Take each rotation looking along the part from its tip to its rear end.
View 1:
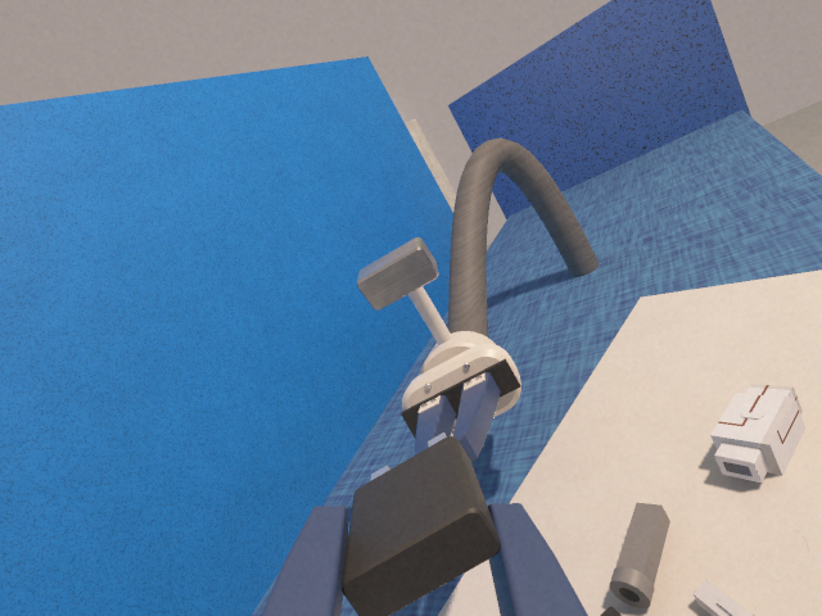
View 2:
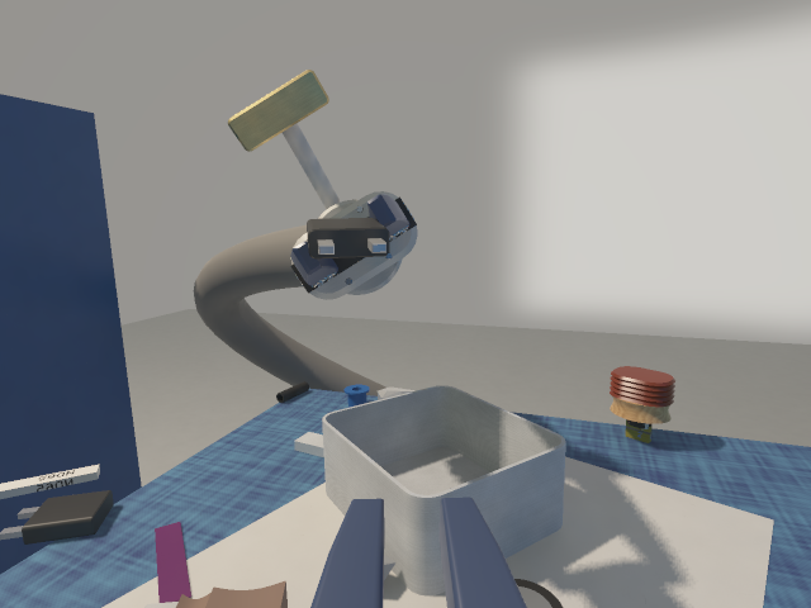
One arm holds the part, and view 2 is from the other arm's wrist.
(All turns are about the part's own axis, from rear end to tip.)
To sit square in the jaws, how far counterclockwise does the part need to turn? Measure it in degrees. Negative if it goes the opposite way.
31
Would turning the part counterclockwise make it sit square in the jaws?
Yes
